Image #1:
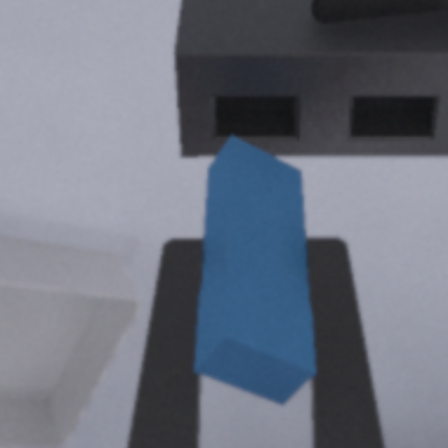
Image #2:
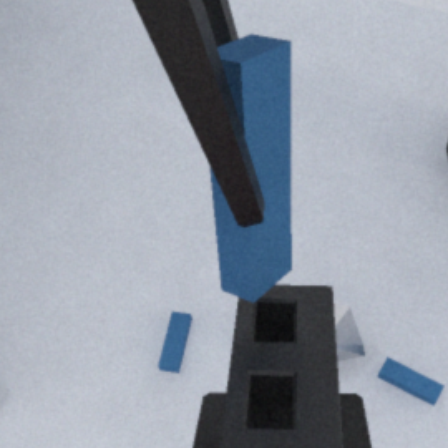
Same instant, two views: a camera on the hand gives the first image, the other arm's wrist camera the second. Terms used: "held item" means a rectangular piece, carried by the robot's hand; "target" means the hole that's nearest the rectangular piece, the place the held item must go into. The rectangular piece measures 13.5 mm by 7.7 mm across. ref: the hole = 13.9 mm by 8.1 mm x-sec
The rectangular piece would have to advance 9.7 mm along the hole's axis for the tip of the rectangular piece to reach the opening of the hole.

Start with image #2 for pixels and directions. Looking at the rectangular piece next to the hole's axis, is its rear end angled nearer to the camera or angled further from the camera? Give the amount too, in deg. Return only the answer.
0°
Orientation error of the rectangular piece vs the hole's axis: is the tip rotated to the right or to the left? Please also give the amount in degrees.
Right, 1°
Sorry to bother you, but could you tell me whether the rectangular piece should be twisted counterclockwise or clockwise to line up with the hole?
Counterclockwise
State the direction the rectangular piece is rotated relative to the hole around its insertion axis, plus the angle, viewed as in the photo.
clockwise, 32°
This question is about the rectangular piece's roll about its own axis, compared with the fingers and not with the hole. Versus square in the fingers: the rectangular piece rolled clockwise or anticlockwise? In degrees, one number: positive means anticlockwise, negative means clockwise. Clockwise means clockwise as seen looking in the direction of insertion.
-32
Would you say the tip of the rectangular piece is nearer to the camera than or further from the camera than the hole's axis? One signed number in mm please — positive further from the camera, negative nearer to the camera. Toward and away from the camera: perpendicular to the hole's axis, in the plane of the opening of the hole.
0.3
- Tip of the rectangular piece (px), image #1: (254, 169)
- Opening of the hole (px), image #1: (255, 119)
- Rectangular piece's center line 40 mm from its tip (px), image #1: (255, 357)
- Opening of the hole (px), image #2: (274, 319)
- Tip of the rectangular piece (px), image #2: (257, 279)
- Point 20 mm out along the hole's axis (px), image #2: (274, 234)
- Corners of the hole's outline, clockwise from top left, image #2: (257, 299), (294, 300), (293, 340), (253, 340)
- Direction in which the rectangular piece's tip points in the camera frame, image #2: [0.00, 0.74, 0.67]
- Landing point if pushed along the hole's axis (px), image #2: (258, 318)
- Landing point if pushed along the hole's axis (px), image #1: (254, 136)
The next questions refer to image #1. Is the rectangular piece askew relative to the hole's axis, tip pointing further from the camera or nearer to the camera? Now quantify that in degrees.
Nearer, 1°
